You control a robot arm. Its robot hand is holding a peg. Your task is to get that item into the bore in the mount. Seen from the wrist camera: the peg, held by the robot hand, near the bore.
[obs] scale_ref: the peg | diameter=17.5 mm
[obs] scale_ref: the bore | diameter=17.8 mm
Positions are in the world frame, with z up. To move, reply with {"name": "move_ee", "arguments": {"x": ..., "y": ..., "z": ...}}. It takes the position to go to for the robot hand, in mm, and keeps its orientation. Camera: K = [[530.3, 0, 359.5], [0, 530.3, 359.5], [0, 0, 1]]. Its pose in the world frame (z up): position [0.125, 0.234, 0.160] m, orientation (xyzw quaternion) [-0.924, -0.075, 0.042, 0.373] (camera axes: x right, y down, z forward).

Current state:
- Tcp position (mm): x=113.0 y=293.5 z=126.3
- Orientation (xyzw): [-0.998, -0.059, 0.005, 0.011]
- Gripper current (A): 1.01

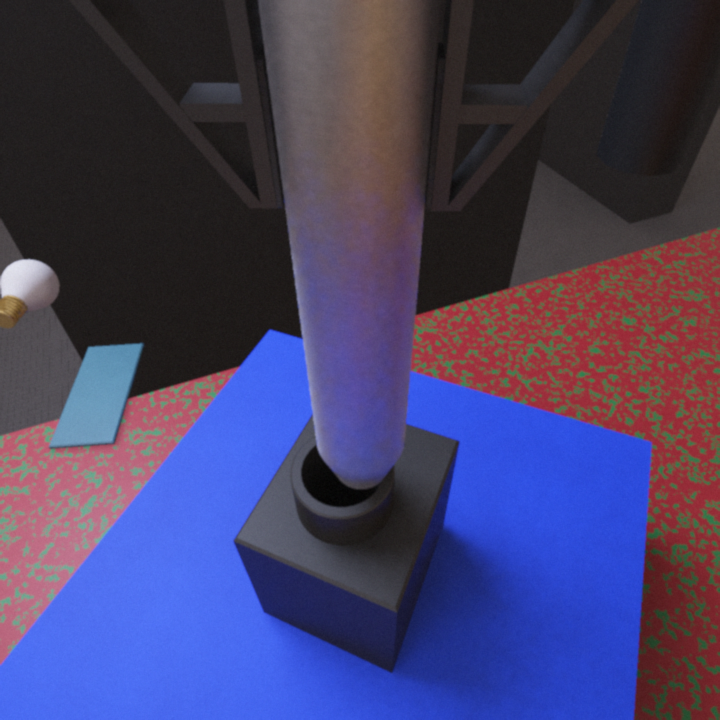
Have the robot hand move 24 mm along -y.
{"name": "move_ee", "arguments": {"x": 113.0, "y": 269.5, "z": 126.3}}
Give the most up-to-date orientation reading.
[-0.998, -0.059, 0.005, 0.011]
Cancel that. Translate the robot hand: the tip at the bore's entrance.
{"name": "move_ee", "arguments": {"x": 108.9, "y": 293.0, "z": 124.6}}
